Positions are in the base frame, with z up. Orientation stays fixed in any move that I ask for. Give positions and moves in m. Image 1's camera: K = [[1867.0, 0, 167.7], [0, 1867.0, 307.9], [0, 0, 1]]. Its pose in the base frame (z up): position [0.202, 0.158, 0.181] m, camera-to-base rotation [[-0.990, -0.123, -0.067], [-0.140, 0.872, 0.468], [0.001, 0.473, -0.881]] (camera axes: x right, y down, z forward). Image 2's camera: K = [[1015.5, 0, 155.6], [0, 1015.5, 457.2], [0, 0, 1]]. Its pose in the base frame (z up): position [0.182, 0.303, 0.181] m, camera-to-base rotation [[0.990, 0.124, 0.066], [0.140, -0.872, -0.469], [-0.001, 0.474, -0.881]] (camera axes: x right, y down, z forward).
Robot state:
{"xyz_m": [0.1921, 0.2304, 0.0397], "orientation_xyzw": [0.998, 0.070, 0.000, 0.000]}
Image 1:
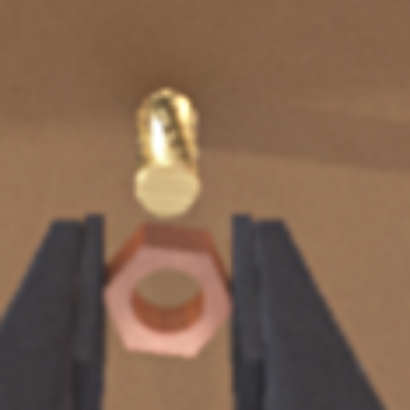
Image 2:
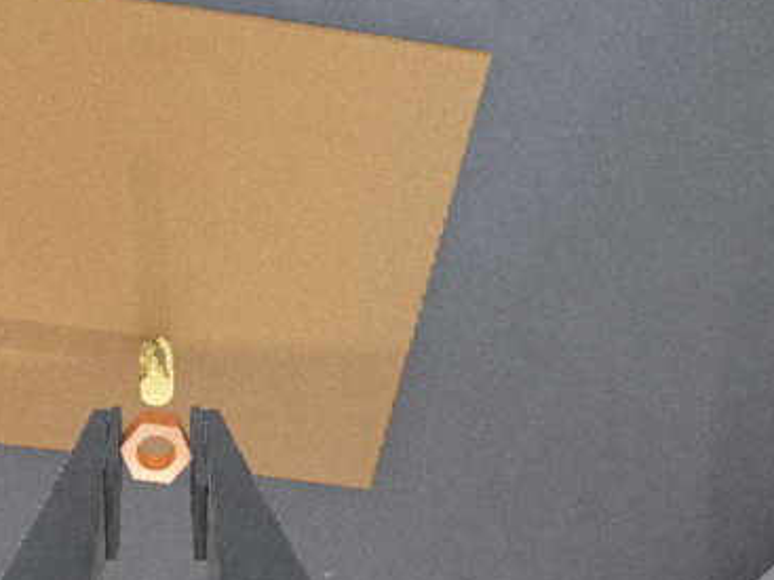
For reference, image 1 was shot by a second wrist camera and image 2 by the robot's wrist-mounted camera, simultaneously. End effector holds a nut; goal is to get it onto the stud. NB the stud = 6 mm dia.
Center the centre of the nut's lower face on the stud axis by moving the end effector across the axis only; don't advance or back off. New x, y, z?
[0.1922, 0.2305, 0.0397]
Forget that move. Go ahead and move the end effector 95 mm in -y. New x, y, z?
[0.1921, 0.1354, 0.0397]
